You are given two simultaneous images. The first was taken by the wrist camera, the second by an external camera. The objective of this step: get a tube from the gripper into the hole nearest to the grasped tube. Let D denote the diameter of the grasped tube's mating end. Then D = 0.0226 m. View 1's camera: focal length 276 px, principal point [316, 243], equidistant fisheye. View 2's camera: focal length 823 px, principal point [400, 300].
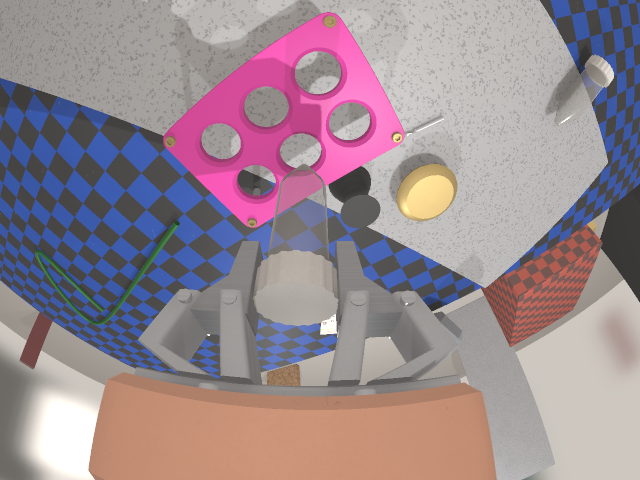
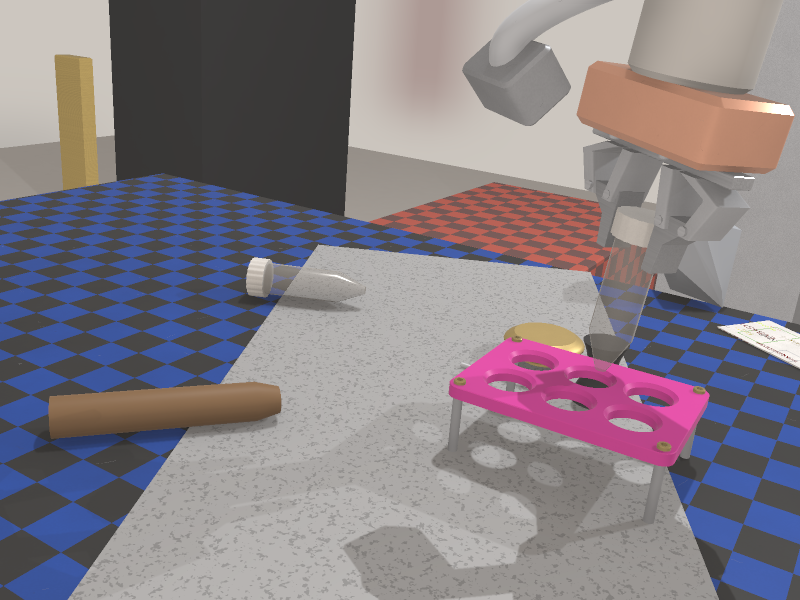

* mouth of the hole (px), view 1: [301, 154]
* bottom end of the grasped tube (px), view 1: [304, 168]
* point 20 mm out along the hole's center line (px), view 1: [302, 171]
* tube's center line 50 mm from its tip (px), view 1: [299, 231]
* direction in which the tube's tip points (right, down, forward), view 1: [0.00, -0.72, 0.69]
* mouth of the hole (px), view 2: [590, 376]
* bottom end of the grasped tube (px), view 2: [600, 369]
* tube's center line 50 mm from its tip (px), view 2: [626, 281]
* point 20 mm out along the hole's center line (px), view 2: [596, 340]
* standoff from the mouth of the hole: 2.5 mm
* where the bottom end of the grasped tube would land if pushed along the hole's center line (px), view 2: [599, 373]
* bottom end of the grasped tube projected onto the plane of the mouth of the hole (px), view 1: [303, 166]
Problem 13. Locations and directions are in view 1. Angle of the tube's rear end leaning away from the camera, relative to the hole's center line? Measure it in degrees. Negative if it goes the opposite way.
3
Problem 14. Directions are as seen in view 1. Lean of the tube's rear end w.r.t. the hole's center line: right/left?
left
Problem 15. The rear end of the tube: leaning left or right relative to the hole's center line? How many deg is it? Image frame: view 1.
left, 5°
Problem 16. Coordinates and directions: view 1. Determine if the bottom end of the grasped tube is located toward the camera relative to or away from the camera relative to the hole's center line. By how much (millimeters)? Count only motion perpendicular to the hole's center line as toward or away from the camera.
away, 7.3 mm
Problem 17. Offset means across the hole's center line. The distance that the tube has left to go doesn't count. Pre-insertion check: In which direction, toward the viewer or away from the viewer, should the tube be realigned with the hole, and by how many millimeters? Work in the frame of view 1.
Toward the viewer, 7.3 mm
